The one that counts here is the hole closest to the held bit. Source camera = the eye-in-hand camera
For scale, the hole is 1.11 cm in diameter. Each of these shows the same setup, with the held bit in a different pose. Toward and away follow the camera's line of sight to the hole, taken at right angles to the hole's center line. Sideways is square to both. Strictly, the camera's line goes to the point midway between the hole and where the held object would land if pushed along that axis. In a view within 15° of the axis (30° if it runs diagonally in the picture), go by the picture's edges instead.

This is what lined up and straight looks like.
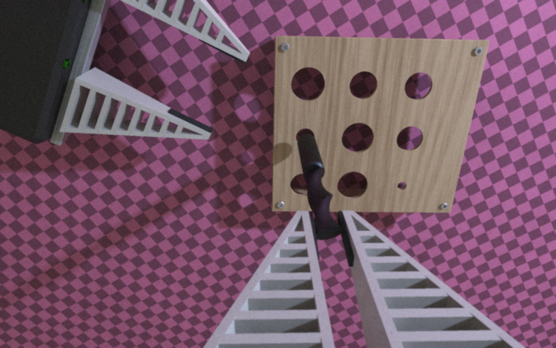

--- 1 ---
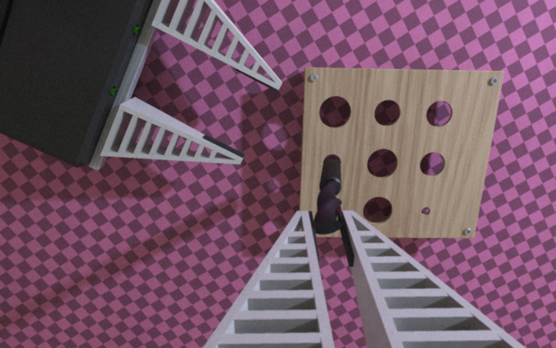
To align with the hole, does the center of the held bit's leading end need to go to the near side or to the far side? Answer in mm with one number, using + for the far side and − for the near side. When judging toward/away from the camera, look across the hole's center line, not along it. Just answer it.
2
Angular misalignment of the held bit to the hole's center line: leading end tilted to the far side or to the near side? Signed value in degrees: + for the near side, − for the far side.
-7
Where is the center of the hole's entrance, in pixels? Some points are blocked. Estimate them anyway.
(332, 163)
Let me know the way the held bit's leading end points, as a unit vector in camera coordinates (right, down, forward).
[0.14, -0.24, 0.96]
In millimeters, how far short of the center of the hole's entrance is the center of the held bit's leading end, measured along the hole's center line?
12 mm

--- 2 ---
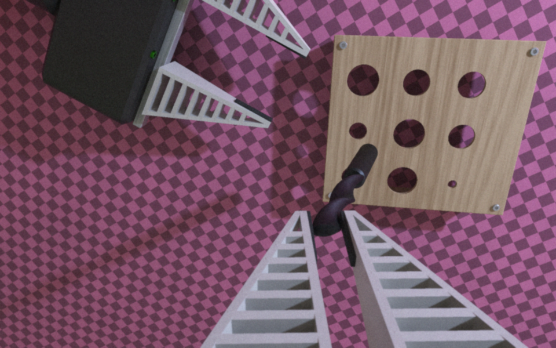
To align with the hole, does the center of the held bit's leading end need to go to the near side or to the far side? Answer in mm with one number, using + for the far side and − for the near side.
-6
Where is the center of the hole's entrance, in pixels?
(358, 131)
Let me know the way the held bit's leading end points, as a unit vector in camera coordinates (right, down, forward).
[0.36, -0.34, 0.87]
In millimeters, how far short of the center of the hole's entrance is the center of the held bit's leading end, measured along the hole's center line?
28 mm

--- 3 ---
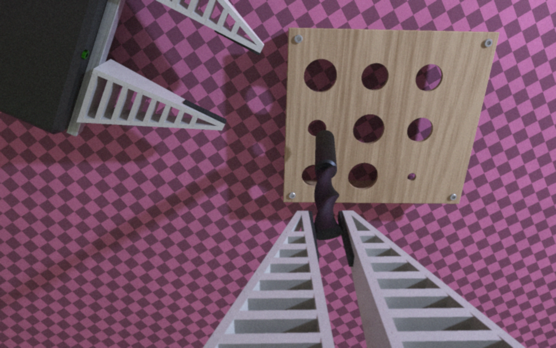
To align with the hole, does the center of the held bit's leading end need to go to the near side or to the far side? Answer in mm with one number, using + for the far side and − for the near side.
-2
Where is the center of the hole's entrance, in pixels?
(317, 128)
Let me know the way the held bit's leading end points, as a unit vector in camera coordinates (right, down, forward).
[0.09, -0.44, 0.89]
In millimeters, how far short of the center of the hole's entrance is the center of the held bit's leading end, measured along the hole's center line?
13 mm

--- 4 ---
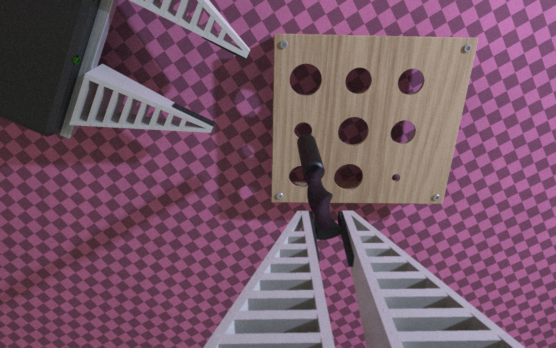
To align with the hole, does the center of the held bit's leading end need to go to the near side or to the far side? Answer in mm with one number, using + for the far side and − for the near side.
0
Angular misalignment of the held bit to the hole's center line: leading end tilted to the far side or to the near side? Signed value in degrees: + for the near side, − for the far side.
0
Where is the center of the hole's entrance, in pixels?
(303, 131)
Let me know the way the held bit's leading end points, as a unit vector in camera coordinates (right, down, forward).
[-0.02, -0.41, 0.91]
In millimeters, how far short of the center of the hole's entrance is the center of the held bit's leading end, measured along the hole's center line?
19 mm

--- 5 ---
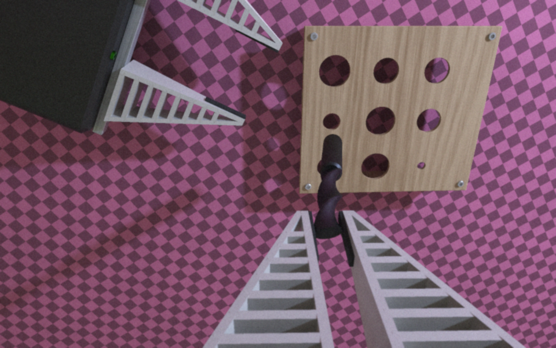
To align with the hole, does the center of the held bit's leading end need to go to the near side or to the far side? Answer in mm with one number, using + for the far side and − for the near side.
-2
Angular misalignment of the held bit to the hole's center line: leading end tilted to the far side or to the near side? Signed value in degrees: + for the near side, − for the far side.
-6
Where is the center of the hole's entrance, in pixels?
(331, 121)
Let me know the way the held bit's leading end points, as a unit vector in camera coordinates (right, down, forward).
[0.14, -0.41, 0.90]
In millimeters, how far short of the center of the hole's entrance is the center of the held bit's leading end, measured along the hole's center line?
26 mm

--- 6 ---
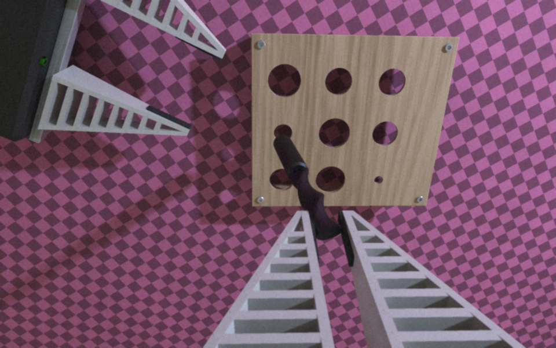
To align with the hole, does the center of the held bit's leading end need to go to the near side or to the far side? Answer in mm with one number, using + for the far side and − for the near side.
-1
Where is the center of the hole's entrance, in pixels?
(283, 133)
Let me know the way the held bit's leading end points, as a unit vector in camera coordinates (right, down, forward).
[-0.17, -0.41, 0.90]
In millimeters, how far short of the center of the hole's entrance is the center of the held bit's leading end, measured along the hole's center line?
14 mm

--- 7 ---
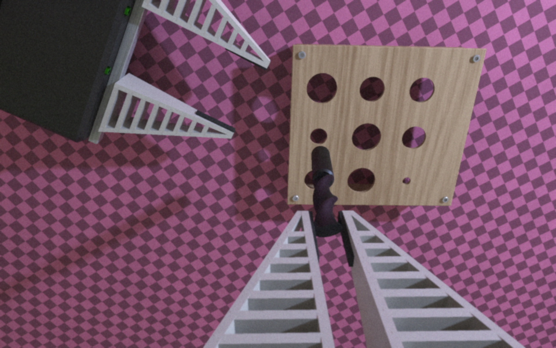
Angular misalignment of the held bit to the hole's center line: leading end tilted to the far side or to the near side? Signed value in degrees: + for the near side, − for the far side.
-7
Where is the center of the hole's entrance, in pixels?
(318, 136)
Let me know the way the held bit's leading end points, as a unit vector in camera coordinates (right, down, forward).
[0.07, -0.33, 0.94]
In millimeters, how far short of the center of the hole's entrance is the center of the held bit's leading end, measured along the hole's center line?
30 mm
